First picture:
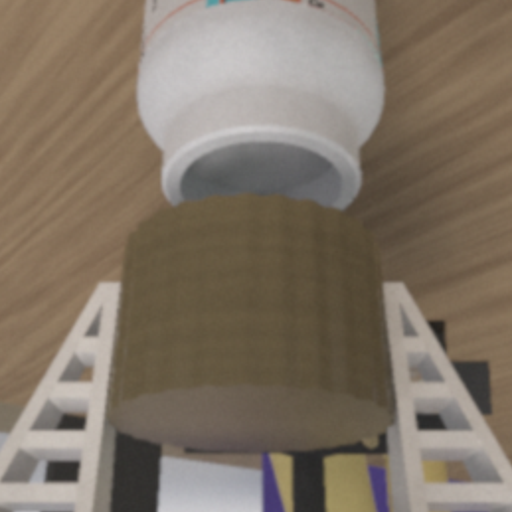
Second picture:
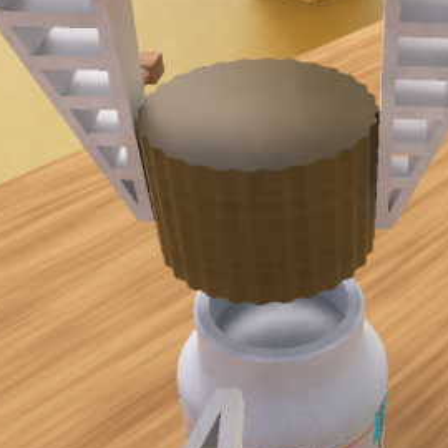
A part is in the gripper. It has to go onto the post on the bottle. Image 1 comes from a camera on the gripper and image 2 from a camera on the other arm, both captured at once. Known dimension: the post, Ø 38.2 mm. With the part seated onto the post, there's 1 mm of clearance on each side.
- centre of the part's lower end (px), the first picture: (252, 259)
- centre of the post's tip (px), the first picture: (261, 189)
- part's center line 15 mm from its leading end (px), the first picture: (251, 339)
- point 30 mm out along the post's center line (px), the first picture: (262, 338)
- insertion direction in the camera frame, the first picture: [0.00, -0.88, 0.48]
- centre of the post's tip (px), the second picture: (279, 300)
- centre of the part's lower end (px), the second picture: (268, 235)
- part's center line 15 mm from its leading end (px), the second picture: (263, 174)
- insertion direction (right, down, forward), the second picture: [-0.01, 0.74, 0.68]
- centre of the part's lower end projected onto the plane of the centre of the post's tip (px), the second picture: (272, 294)
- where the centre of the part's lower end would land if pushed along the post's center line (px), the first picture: (252, 183)

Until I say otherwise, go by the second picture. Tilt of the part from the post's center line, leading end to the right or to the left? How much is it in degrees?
right, 1 degree

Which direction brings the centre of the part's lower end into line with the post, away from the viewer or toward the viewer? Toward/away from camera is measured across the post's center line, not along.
toward

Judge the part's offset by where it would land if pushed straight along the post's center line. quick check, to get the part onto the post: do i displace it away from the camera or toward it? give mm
toward the camera, 2.4 mm

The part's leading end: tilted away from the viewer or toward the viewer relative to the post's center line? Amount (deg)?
0 degrees

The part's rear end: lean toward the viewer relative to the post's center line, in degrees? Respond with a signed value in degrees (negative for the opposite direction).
0

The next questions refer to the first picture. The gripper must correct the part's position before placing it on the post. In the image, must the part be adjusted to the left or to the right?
To the right

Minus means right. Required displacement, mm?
-1.7 mm
